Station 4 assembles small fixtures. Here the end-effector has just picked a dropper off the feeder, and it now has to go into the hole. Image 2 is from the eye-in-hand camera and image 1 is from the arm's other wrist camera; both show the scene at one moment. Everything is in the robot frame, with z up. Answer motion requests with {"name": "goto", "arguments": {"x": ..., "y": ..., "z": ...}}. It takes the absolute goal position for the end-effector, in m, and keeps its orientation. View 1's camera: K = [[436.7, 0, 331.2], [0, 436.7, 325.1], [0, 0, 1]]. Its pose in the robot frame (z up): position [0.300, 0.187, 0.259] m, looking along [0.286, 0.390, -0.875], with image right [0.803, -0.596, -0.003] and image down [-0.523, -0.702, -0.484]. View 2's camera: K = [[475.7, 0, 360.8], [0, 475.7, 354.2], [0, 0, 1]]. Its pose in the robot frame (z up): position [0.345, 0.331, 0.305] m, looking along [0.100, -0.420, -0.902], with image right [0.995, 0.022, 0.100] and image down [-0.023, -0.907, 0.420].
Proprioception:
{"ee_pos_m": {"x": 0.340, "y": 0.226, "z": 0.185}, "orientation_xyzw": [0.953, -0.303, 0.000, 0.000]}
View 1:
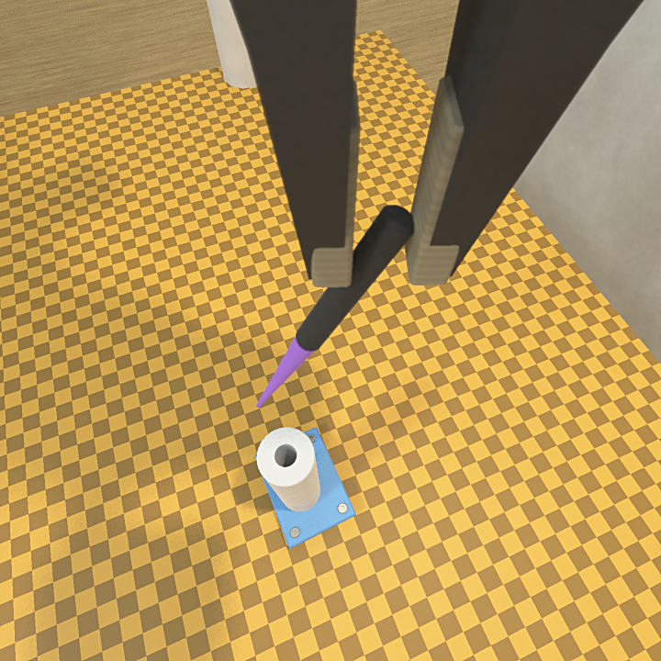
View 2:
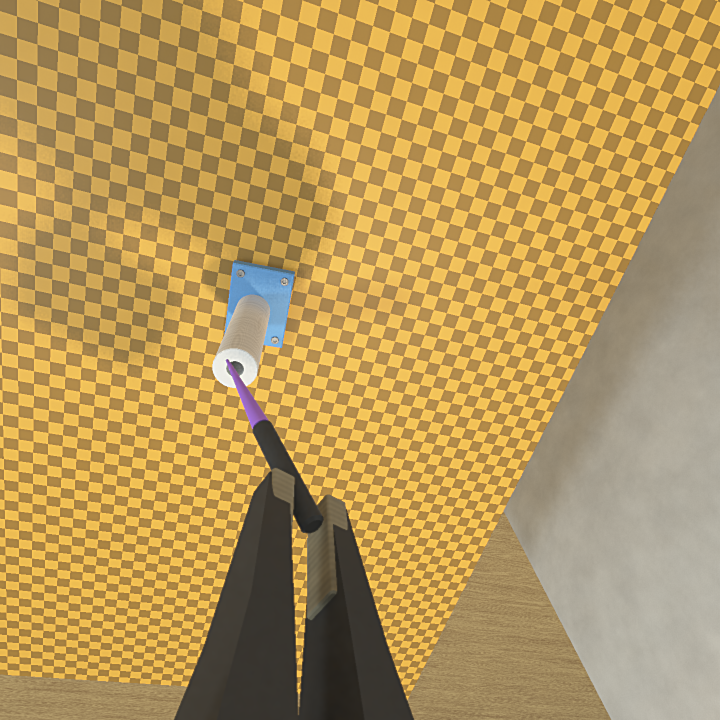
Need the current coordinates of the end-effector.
{"x": 0.340, "y": 0.226, "z": 0.185}

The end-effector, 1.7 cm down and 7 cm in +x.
{"name": "goto", "arguments": {"x": 0.410, "y": 0.226, "z": 0.168}}
